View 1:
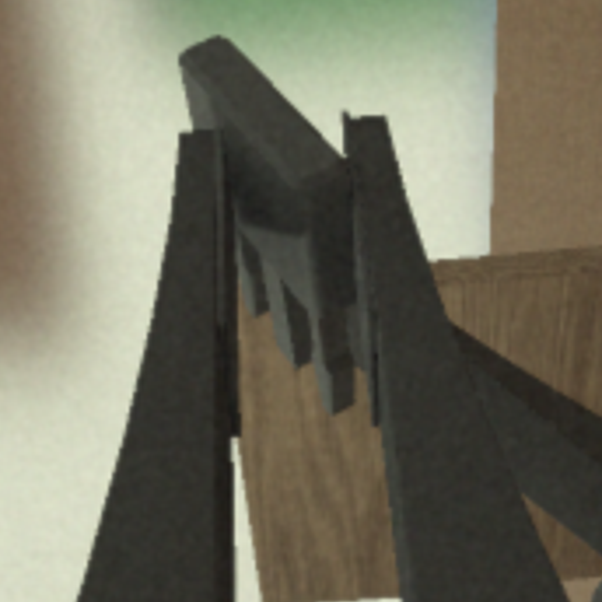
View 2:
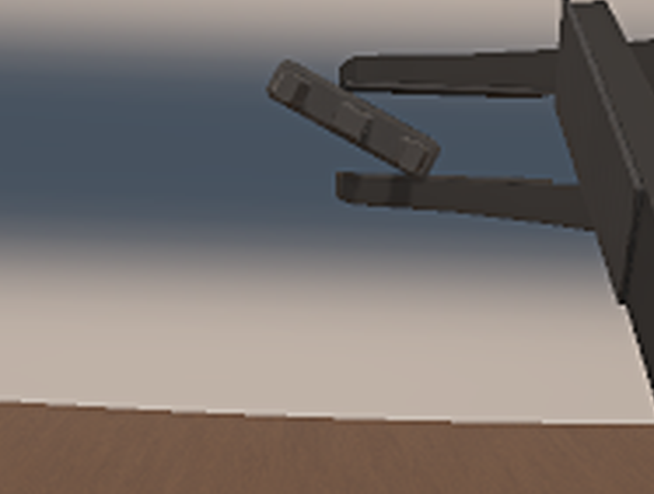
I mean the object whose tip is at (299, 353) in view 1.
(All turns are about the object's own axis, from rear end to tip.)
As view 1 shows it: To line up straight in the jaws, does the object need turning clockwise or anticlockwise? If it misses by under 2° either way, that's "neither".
Clockwise

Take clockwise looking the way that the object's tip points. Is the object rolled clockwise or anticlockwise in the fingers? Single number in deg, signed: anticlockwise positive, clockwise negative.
27
